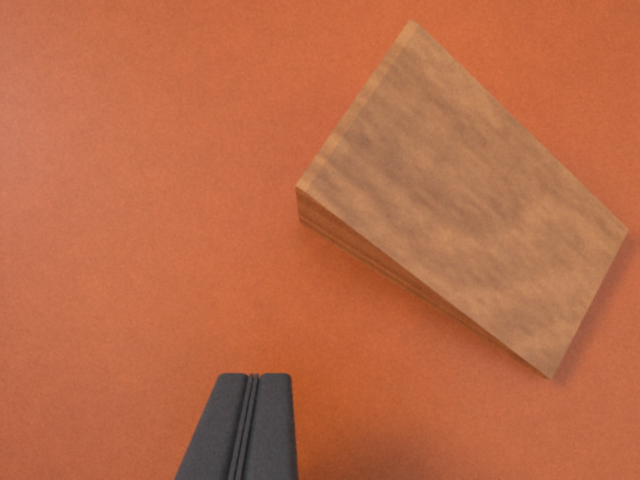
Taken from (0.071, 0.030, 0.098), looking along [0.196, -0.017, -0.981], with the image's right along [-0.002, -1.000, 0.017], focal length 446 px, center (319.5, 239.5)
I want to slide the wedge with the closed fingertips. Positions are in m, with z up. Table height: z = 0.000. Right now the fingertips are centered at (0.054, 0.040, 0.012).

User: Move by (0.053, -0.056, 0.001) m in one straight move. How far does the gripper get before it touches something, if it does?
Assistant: About 0.028 m

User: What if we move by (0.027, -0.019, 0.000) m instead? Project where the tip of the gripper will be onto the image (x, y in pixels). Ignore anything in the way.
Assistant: (360, 278)

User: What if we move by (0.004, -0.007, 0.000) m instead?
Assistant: (298, 401)
